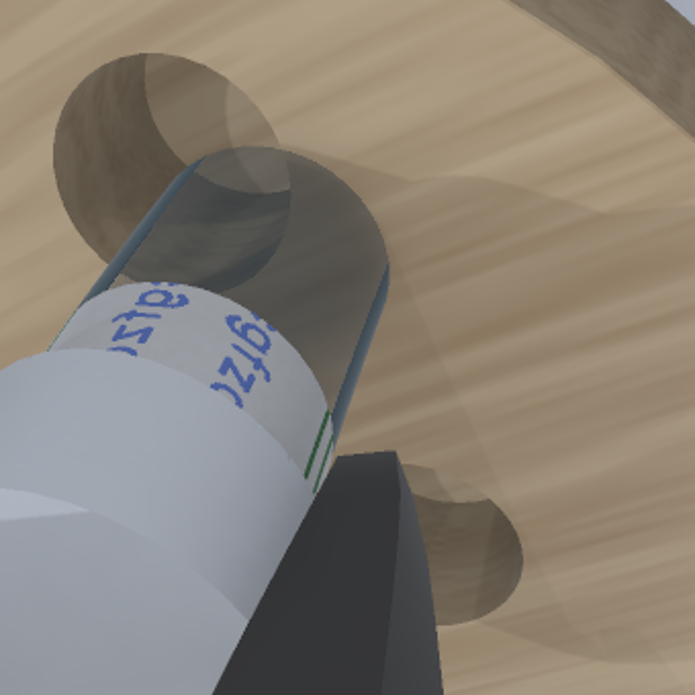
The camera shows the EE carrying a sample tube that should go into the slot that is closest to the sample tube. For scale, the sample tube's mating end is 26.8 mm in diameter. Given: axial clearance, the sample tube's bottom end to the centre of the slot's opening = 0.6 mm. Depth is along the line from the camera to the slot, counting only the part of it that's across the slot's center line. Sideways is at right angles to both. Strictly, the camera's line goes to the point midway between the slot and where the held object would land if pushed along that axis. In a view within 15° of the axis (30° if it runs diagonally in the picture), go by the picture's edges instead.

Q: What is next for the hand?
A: Shift the sample tube 1.4 cm left. Then slide it straight in.
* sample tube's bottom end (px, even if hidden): x=269, y=259
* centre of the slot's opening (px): x=167, y=180
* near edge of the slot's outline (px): x=234, y=84
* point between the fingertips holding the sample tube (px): x=175, y=489
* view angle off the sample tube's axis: 34 degrees
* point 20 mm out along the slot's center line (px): x=86, y=280
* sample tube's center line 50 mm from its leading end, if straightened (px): x=80, y=609
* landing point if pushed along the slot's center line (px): x=271, y=256
